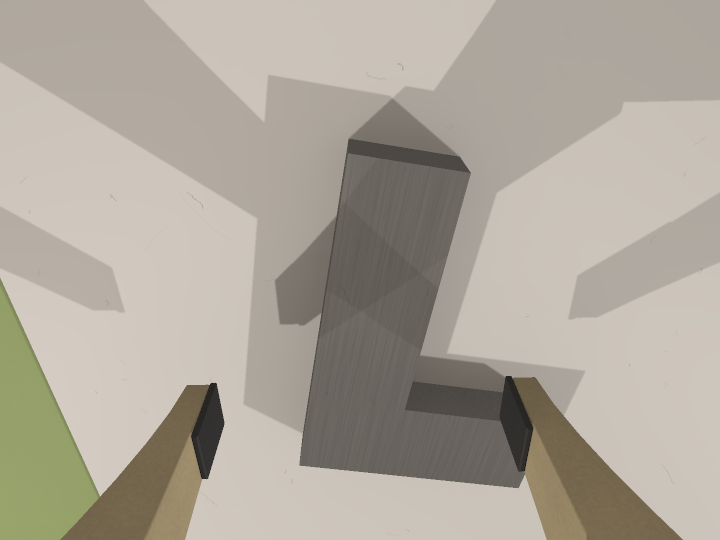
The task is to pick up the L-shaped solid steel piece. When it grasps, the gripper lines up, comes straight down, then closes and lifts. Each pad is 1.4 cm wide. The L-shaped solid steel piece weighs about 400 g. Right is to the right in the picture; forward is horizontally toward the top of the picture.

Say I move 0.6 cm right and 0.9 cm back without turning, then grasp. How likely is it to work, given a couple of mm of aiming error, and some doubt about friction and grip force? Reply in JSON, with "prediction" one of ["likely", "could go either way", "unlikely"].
{"prediction": "unlikely"}

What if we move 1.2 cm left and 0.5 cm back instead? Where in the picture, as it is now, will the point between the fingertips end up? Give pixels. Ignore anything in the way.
(317, 413)

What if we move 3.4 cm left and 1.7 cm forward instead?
(225, 348)
